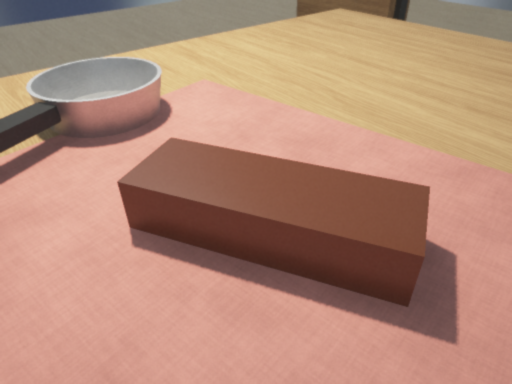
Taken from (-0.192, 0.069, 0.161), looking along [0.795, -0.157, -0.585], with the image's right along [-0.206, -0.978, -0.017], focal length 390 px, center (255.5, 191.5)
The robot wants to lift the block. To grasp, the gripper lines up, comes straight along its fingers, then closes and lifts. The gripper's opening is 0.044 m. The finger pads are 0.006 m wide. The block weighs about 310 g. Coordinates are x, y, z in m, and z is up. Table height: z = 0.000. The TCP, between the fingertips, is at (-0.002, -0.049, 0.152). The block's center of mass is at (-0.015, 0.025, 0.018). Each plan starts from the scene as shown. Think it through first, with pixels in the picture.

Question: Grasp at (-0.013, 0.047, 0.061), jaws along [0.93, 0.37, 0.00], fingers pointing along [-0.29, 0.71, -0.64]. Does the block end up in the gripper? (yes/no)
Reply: Open fingertips: (209, 131) and (252, 165)
Their height above the table: 0.061 m
Way in: clear.
Between the pads: nothing. They close 0.030 m to the side of it.
Answer: no

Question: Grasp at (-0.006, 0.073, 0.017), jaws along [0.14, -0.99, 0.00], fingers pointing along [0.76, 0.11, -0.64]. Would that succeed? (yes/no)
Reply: Open fingertips: (151, 220) and (224, 203)
Their height above the table: 0.017 m
Way in: a finger hits the block at (240, 201).
Answer: no
